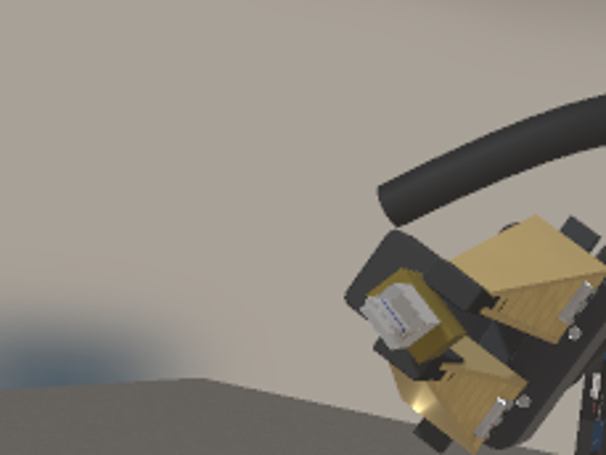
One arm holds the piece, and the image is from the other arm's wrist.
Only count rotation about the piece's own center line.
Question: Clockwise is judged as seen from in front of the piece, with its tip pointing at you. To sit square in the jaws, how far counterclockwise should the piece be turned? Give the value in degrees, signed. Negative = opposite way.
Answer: 16.7
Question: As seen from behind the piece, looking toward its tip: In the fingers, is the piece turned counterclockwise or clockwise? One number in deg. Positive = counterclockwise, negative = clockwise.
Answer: 16.7
